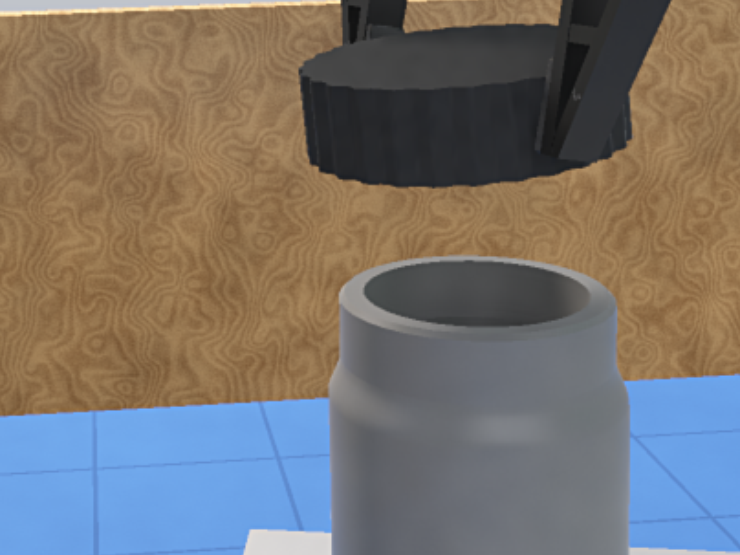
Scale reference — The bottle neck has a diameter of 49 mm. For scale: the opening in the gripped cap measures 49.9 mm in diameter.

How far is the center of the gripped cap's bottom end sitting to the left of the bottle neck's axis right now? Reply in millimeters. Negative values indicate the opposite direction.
1.3
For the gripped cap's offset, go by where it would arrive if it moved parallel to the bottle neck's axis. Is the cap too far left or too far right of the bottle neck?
left
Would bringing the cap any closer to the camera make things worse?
Yes
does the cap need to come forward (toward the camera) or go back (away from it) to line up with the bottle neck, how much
back, 5.0 mm
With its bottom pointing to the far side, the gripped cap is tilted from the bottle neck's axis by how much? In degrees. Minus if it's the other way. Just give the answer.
3
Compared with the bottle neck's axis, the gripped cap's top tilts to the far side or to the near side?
Near side
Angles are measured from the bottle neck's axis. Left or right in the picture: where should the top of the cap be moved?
Right
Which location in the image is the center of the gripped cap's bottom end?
(466, 142)
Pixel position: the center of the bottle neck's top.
(475, 291)
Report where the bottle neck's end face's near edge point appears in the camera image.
(476, 333)
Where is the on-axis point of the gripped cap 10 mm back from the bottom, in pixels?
(461, 86)
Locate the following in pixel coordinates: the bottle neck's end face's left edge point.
(345, 287)
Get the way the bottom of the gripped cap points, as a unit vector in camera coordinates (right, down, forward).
[0.11, 0.98, 0.15]
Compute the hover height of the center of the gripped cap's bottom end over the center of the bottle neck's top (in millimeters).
28.2
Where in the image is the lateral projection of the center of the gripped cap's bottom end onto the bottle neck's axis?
(474, 137)
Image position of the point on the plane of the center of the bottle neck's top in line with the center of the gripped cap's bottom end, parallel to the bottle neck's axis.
(467, 299)
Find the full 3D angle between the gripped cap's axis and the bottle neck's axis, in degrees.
5
